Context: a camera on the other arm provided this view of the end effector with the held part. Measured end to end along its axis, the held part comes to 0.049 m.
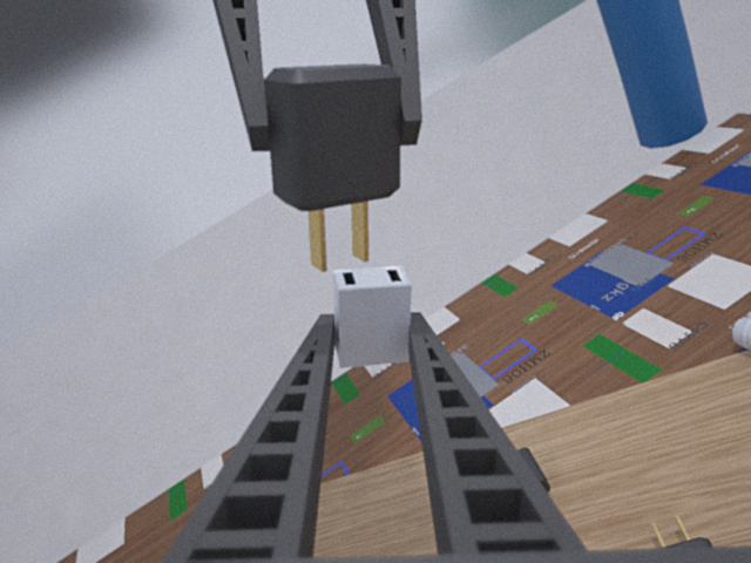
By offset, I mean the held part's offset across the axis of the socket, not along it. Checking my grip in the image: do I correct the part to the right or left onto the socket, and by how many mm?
Right, 9 mm

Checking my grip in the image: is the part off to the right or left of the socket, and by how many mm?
Left, 9 mm

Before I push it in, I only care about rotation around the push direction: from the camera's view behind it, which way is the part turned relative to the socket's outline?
Counterclockwise

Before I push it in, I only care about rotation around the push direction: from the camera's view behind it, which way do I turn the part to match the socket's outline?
Clockwise

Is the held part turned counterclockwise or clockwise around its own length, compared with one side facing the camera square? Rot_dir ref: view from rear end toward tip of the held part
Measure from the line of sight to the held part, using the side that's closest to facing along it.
counterclockwise

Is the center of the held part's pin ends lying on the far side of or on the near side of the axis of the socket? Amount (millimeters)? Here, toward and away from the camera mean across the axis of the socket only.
near side, 5 mm

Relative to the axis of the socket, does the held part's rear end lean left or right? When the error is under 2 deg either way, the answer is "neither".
neither

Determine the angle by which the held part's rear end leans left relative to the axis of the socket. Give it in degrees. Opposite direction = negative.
1

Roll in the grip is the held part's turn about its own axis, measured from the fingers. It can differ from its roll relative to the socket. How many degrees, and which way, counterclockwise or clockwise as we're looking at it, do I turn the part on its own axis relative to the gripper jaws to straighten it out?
22 degrees clockwise

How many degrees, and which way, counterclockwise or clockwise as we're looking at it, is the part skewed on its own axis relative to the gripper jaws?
22 degrees counterclockwise

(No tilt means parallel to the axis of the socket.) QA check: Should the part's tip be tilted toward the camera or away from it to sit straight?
The tip should be tilted 5° away from the camera.

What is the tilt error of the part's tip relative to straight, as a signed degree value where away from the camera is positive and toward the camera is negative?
-5°

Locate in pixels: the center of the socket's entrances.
(371, 276)

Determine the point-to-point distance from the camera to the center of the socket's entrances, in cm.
16.9 cm

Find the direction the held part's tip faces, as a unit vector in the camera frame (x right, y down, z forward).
[0.01, 0.92, 0.39]

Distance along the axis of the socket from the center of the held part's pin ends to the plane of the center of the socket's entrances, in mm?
6 mm

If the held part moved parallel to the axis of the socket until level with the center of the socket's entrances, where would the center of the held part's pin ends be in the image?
(340, 285)

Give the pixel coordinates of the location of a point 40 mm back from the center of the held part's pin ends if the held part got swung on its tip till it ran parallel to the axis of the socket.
(337, 110)
